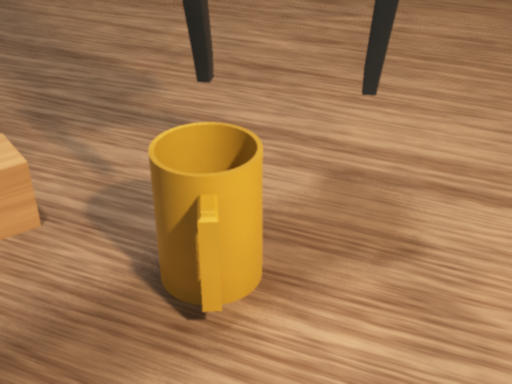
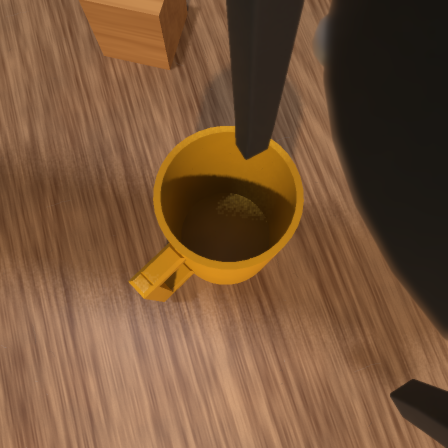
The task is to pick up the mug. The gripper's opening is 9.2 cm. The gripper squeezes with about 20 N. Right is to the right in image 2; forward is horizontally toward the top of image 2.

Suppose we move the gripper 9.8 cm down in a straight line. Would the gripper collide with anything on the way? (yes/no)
no
